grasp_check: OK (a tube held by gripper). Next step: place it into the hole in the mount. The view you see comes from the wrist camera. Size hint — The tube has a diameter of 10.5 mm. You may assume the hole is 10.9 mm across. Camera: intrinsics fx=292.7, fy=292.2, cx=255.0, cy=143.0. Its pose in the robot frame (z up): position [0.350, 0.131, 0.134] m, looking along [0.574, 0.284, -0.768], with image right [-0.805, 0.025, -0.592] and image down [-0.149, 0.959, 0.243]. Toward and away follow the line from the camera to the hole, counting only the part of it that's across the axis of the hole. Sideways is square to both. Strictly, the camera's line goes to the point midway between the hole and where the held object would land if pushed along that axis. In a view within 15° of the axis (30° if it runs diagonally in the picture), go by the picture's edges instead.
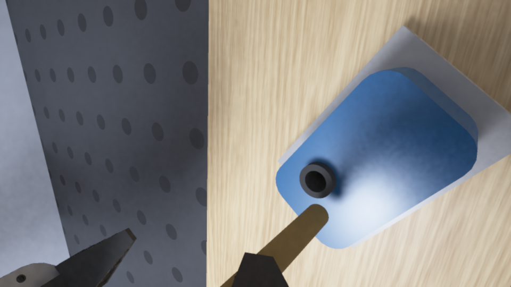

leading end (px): (317, 214)
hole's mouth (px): (315, 181)
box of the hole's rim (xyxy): [304, 170, 326, 192]
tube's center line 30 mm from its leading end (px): (284, 248)
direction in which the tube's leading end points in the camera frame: [0.58, -0.22, 0.79]
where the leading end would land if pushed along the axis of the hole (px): (325, 207)
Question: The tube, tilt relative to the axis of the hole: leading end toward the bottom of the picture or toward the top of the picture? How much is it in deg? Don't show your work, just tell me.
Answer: 0 degrees
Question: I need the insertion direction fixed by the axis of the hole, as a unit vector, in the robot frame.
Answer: [0.00, 0.00, -1.00]
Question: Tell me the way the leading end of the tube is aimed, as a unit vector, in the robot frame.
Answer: [0.02, 0.02, -1.00]
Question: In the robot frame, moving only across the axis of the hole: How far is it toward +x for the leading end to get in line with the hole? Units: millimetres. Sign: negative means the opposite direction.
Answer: 5.6
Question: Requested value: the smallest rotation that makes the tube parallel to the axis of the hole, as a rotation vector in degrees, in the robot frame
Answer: [-1, 1, 0]
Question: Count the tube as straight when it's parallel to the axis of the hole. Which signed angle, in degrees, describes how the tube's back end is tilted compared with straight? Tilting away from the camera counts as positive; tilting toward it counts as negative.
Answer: -2°
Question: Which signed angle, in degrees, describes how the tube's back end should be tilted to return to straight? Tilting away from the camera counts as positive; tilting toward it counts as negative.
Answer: +2°
